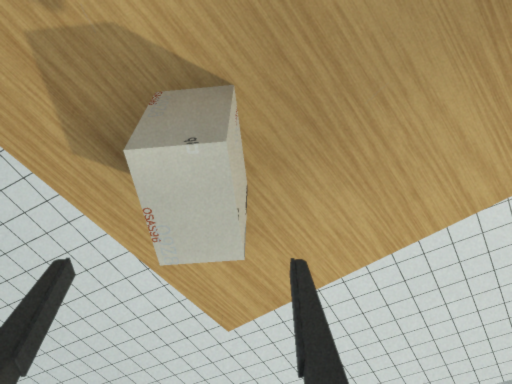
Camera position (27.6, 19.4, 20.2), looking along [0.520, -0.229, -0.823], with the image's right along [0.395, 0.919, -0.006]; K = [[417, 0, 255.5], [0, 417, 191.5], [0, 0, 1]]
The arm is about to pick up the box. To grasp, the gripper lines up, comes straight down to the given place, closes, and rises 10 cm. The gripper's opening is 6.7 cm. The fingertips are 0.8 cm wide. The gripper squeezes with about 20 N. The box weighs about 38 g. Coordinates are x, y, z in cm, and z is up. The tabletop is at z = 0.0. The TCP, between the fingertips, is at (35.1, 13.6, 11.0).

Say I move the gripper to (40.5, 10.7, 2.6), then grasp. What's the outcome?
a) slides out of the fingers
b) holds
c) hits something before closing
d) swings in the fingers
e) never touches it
e

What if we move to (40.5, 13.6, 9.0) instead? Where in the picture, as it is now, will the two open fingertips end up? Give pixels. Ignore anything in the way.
(171, 319) and (333, 319)

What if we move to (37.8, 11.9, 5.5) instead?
(124, 230) and (269, 230)
